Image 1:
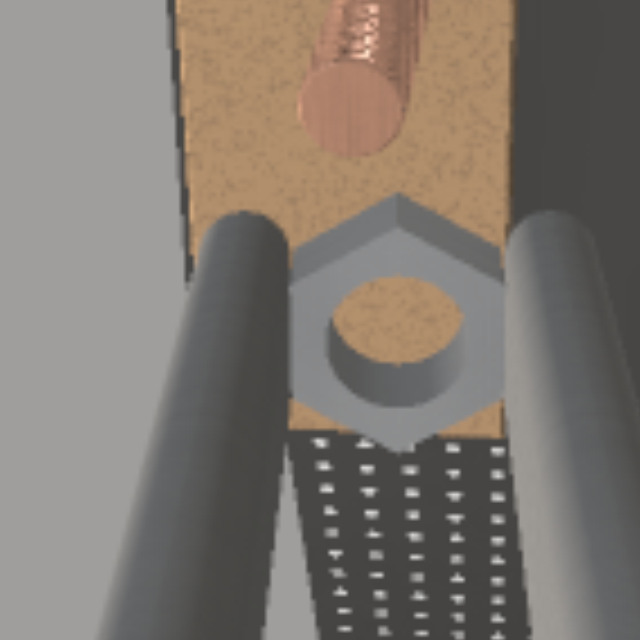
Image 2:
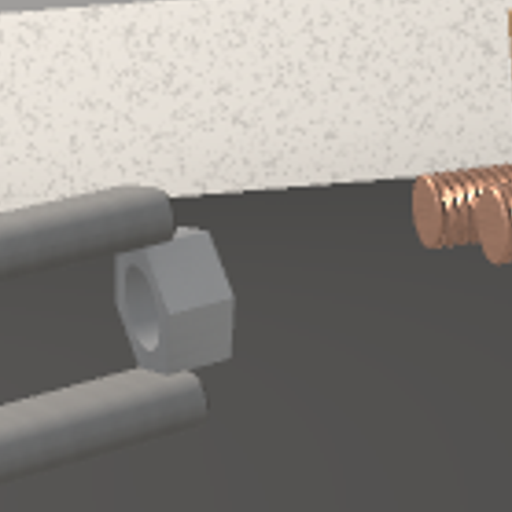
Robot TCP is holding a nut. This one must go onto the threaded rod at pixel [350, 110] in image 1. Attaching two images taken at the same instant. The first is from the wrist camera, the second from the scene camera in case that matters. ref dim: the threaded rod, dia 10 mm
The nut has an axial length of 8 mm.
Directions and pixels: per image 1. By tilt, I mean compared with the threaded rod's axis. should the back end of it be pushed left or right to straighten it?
left
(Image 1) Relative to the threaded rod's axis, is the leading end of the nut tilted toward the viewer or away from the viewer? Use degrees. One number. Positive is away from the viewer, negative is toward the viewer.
8
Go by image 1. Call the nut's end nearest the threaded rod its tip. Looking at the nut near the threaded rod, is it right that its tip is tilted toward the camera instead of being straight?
No
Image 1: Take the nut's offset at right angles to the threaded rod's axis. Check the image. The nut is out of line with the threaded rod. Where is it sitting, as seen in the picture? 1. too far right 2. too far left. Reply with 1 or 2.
1
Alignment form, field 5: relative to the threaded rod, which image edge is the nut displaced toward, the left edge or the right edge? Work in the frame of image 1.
Right edge
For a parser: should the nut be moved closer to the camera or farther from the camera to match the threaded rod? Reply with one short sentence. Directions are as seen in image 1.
It should be moved closer to the camera.
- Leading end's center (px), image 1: [397, 301]
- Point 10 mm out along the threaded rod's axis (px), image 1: [337, 156]
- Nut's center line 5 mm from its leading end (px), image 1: [397, 325]
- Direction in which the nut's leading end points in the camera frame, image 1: [0.00, -0.39, 0.92]
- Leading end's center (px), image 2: [206, 291]
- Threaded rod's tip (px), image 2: [425, 211]
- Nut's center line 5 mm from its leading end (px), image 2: [168, 300]
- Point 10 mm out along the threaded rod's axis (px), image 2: [349, 221]
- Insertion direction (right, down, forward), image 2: [0.90, -0.08, 0.43]
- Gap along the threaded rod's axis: 27.7 mm
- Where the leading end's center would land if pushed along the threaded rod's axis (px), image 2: [417, 260]
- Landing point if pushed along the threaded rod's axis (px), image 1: [425, 156]
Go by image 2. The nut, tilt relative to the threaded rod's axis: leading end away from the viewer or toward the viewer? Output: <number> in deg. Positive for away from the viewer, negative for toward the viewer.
6
